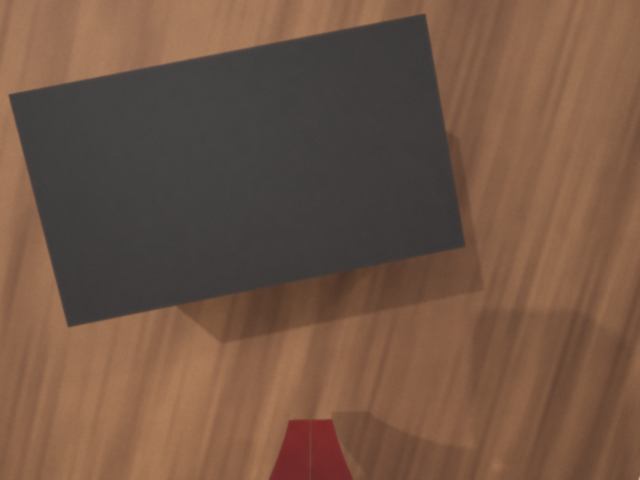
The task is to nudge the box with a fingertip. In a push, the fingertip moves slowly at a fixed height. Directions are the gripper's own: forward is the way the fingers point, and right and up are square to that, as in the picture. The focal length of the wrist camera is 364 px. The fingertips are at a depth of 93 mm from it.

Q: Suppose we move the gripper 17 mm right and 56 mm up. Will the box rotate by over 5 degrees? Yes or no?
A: Yes

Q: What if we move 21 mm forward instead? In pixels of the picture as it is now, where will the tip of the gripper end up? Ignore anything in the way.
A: [310, 390]

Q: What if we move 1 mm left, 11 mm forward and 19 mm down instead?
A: [307, 469]
